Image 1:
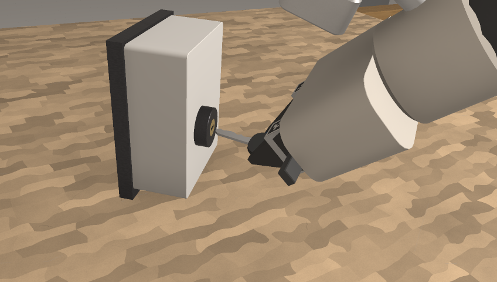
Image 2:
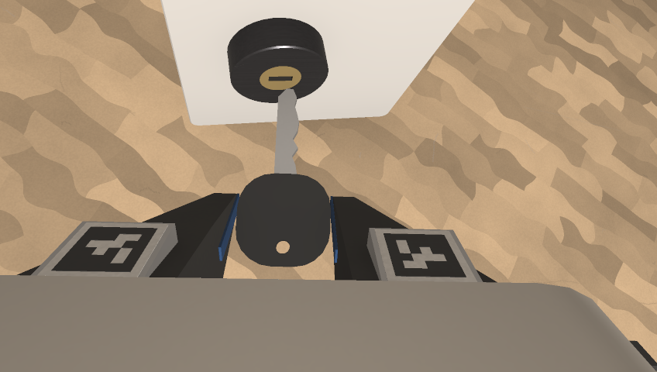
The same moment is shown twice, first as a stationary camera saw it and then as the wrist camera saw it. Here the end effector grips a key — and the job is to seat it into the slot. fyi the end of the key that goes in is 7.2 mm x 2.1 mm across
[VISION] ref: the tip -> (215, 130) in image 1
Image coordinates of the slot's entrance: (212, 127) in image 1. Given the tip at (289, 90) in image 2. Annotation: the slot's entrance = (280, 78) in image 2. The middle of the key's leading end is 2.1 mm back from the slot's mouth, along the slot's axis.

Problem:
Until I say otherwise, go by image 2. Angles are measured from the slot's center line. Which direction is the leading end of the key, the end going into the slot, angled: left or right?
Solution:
right
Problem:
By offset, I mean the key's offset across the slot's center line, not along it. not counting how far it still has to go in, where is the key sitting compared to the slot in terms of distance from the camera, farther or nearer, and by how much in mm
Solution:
farther, 4.4 mm
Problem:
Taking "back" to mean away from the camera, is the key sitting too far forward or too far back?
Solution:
too far back
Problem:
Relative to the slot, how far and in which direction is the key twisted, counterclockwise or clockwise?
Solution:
It's twisted 9.5° counterclockwise.
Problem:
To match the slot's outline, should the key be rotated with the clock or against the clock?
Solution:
with
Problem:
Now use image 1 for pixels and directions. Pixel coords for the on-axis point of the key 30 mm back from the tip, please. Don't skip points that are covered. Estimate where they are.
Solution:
(251, 141)
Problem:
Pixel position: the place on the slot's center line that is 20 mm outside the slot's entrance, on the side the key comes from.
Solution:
(237, 131)
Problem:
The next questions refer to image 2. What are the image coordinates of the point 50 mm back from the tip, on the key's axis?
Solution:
(283, 244)
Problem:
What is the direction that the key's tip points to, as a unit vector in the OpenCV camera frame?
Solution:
[0.01, -0.96, 0.28]
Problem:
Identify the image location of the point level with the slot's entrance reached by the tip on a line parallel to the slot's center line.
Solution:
(289, 85)
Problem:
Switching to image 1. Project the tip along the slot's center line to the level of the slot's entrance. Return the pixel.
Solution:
(213, 130)
